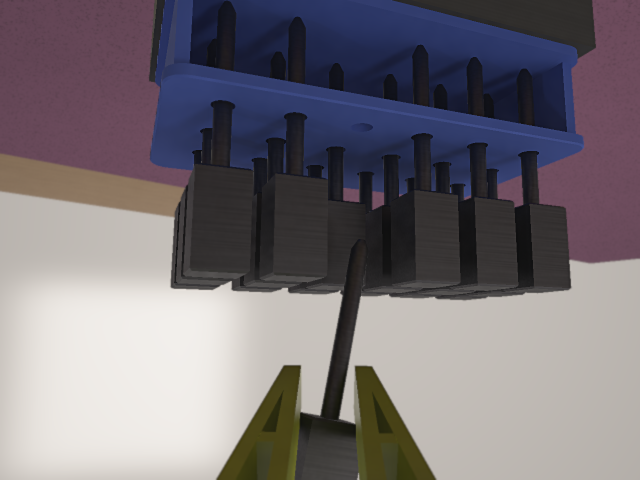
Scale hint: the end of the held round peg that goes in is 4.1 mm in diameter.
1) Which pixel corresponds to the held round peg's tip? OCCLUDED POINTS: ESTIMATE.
[361, 240]
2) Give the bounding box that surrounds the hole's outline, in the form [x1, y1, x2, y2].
[350, 123, 372, 131]
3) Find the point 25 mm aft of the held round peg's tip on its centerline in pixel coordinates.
[342, 348]
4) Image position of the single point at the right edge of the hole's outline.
[372, 127]
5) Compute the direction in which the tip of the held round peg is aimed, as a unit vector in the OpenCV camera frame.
[0.19, -0.95, 0.26]
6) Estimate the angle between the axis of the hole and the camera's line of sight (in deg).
67.8
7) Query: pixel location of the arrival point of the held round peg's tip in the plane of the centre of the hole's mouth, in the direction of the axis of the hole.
[361, 127]
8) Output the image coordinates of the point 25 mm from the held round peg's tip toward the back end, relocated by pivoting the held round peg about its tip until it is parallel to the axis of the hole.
[361, 351]
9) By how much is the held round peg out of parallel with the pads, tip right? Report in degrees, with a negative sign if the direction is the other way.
10.3
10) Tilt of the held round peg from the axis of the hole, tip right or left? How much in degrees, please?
9.9° right
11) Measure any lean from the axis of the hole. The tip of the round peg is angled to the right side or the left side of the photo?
It is angled to the right side.
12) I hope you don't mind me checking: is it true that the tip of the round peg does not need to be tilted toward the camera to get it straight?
No
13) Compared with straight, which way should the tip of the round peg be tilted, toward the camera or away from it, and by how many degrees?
Toward the camera, 6.2°
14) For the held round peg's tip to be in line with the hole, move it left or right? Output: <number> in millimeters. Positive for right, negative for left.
0.0
